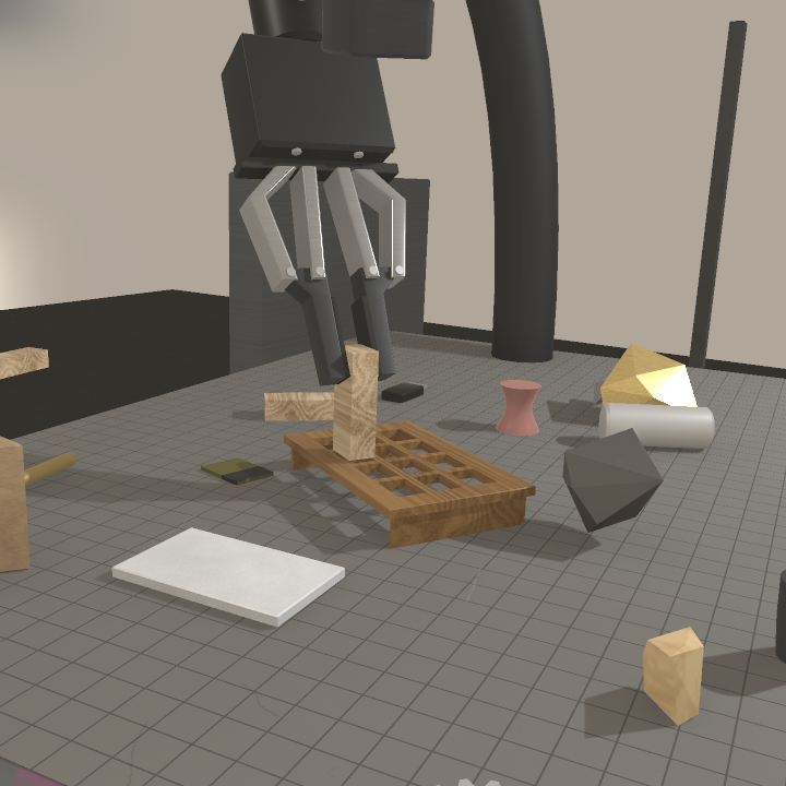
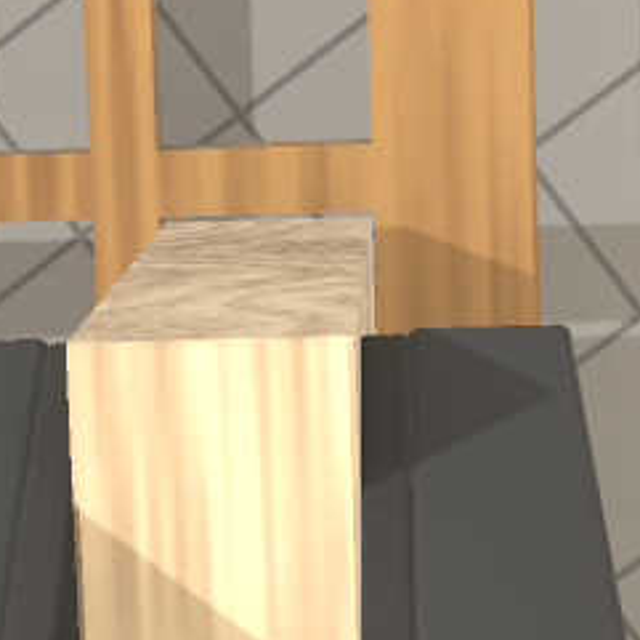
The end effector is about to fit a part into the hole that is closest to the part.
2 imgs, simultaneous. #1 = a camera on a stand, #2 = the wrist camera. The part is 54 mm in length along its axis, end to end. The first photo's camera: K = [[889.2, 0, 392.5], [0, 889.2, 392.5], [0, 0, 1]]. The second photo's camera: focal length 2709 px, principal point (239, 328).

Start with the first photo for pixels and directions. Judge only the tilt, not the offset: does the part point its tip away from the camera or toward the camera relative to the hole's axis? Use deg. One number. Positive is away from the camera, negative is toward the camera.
0
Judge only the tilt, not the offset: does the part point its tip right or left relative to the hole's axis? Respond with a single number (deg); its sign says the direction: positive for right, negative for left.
0
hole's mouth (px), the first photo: (353, 456)
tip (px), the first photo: (353, 454)
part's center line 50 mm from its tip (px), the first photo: (356, 356)
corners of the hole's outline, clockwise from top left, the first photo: (332, 452), (357, 448), (376, 460), (349, 463)
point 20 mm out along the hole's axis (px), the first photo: (354, 417)
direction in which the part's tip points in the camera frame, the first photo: [-0.04, 0.97, 0.23]
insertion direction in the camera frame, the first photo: [-0.04, 0.97, 0.24]
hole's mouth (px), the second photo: (271, 363)
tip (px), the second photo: (273, 363)
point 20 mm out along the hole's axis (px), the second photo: (255, 415)
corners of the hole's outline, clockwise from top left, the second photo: (158, 217), (373, 211), (382, 506), (170, 511)
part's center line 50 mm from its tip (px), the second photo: (222, 524)
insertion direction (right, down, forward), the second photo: [0.06, -0.15, 0.99]
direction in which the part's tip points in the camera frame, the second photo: [0.06, -0.15, 0.99]
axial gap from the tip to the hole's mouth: 1.2 mm
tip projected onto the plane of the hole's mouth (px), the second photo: (274, 360)
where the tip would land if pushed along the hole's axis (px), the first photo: (353, 456)
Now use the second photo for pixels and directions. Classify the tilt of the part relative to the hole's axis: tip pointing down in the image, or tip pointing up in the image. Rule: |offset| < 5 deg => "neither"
neither
